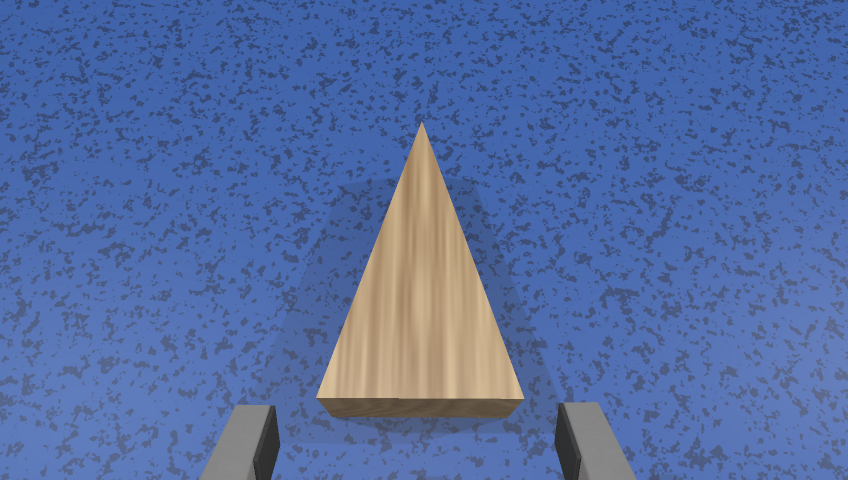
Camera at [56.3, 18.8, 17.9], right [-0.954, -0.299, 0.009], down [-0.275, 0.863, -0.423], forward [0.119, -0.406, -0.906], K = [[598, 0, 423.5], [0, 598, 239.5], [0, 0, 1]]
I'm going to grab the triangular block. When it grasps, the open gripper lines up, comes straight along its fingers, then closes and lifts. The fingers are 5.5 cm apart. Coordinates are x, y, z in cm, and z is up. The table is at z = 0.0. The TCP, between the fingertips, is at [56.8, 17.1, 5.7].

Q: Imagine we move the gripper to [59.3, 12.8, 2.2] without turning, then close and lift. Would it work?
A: No
